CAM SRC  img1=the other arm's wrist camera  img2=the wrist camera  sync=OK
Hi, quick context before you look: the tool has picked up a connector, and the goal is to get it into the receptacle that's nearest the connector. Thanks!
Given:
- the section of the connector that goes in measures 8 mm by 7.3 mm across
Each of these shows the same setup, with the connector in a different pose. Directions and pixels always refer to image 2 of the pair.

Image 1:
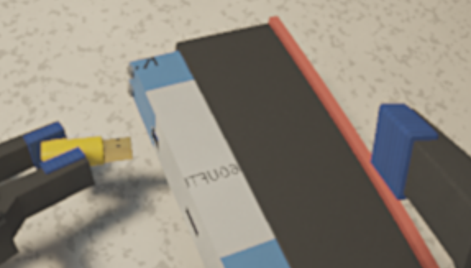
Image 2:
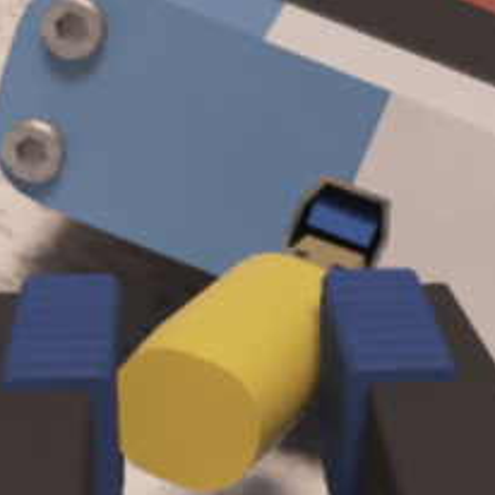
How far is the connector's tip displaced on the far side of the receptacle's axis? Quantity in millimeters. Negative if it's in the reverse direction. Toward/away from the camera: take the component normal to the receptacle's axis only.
2

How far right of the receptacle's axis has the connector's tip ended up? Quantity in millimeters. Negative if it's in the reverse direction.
0

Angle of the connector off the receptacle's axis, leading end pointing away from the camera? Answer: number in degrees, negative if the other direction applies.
1

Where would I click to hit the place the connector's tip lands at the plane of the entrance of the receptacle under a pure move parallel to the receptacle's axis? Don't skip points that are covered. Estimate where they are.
(332, 246)

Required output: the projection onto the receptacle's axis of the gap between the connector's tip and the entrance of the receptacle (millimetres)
10 mm

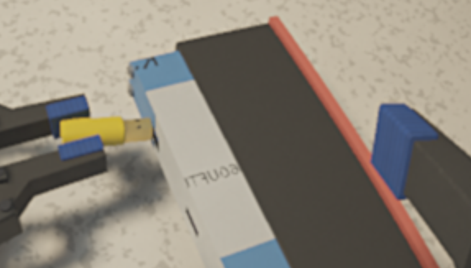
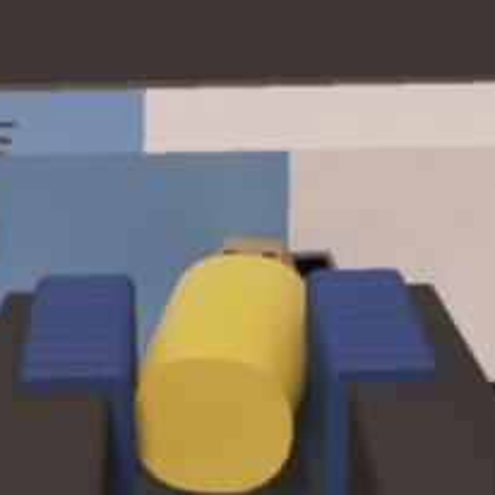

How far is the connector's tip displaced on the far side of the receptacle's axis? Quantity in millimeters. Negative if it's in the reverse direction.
-3

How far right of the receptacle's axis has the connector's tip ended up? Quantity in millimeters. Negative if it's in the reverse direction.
-3

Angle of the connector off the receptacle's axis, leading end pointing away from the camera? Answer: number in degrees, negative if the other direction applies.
7

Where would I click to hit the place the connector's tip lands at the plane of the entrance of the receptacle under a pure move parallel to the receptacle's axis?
(253, 272)

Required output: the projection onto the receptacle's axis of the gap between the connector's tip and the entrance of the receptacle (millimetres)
1 mm

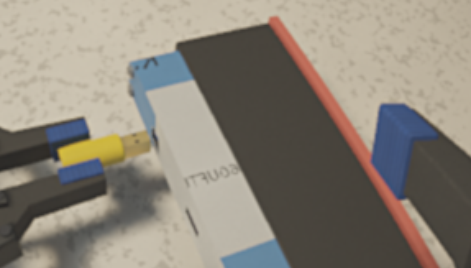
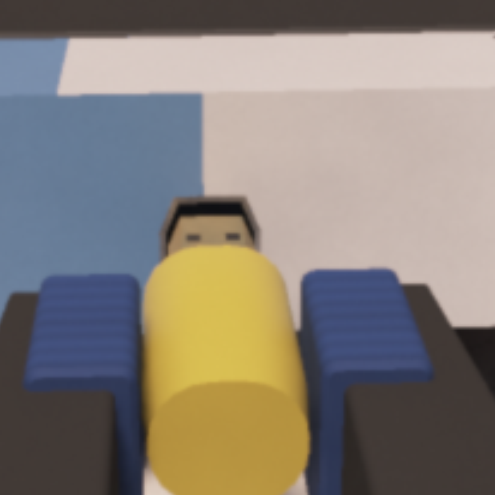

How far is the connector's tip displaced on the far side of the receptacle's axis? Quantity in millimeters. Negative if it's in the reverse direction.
0

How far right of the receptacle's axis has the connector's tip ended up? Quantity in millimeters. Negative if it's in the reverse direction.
0

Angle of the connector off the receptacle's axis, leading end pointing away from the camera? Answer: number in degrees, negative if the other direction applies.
0

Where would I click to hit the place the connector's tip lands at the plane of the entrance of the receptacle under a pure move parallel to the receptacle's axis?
(210, 240)

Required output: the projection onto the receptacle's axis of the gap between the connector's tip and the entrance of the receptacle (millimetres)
3 mm

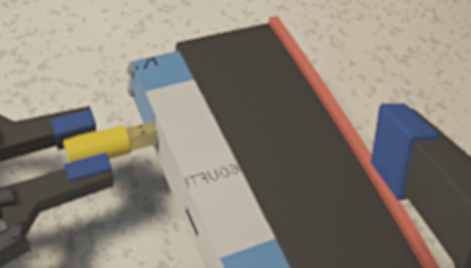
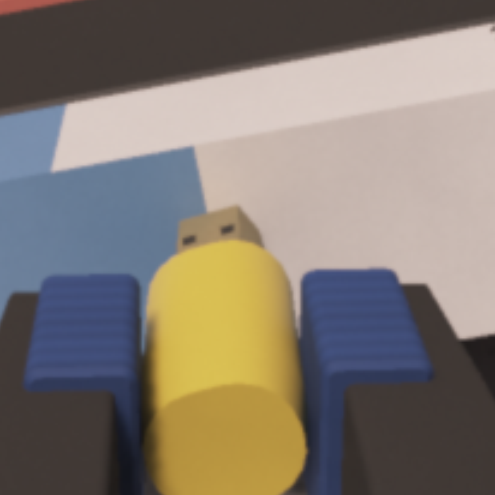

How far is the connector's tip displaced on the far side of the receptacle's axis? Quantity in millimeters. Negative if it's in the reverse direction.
-4

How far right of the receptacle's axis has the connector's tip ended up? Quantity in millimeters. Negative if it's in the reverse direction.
-1

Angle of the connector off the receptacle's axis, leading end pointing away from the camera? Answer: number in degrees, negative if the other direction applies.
-1

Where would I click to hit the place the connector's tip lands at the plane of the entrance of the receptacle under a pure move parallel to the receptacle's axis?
(219, 245)

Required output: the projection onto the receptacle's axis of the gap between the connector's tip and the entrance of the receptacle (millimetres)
0 mm

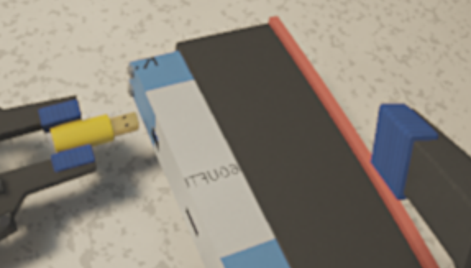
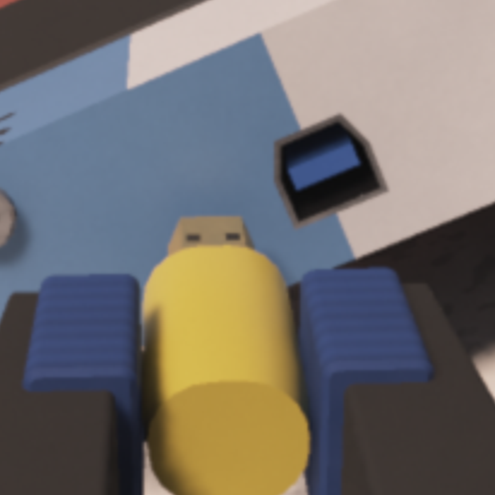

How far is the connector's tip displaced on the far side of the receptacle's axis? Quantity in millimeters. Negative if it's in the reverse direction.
4

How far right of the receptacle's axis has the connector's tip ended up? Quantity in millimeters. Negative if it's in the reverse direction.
-12

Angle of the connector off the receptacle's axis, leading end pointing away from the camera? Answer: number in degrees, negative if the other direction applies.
0

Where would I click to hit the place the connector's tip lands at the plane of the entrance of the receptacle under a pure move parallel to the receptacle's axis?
(209, 237)

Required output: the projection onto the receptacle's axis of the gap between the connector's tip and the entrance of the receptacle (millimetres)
4 mm
